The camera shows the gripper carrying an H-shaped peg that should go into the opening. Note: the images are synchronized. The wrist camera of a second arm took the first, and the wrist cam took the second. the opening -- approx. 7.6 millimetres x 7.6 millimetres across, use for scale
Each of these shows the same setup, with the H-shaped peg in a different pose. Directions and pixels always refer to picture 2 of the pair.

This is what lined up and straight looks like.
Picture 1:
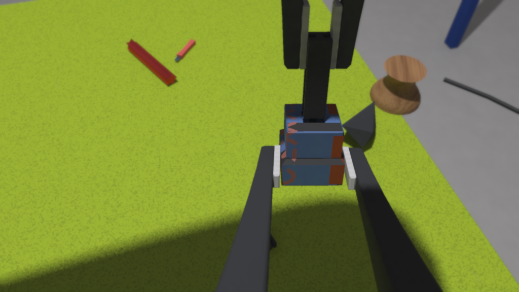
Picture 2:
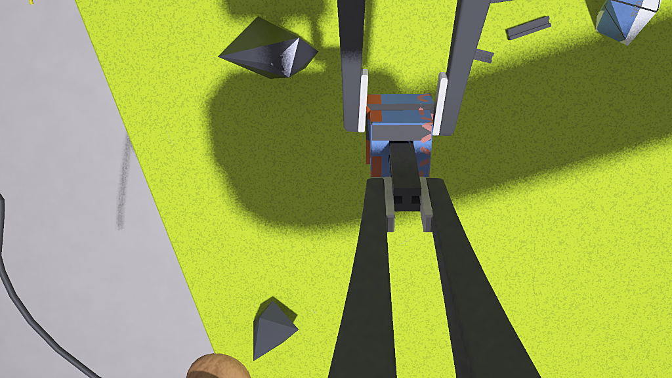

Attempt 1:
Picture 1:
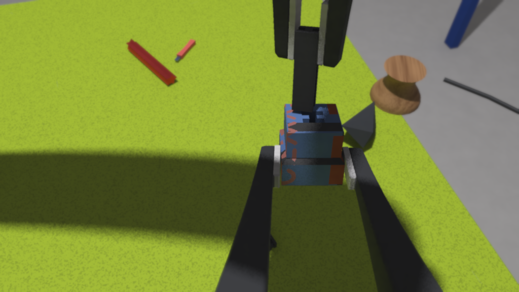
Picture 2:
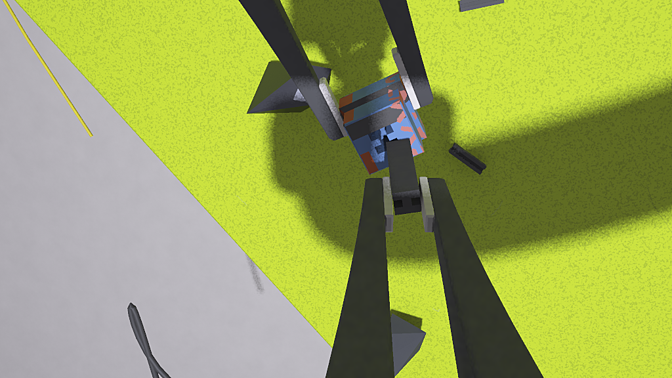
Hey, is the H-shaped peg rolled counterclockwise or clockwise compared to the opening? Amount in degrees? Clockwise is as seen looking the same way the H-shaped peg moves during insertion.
clockwise, 16°

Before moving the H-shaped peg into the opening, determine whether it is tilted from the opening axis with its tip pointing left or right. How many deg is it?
left, 1°

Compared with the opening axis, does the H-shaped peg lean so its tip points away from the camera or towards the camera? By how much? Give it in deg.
towards, 4°

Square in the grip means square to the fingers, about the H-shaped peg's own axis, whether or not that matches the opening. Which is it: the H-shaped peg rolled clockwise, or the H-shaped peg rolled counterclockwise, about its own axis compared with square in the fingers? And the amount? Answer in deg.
counterclockwise, 9°
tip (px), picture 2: [399, 150]
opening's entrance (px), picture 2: [384, 139]
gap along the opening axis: 1.2 mm
